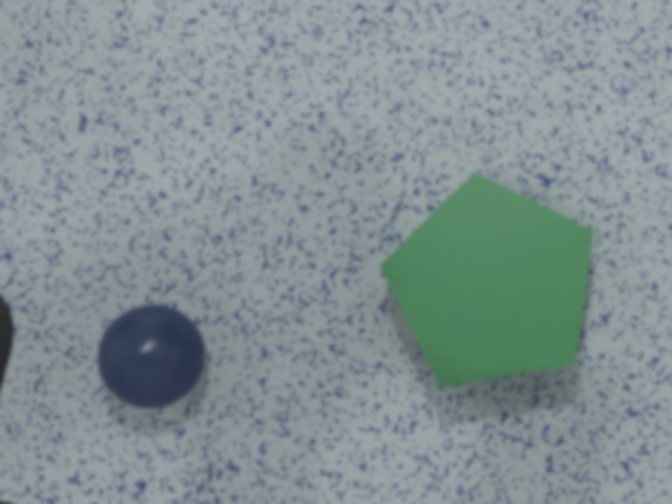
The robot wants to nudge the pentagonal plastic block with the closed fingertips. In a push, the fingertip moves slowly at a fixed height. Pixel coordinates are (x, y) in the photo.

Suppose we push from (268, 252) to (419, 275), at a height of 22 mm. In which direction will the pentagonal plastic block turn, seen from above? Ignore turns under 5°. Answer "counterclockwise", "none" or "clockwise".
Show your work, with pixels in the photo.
In the photo, it goes mostly right.
The center of mass is at (492, 286).
The push's line passes through the center of mass.
Pushing right, through the center of mass, slides it with almost no turn.
Answer: none
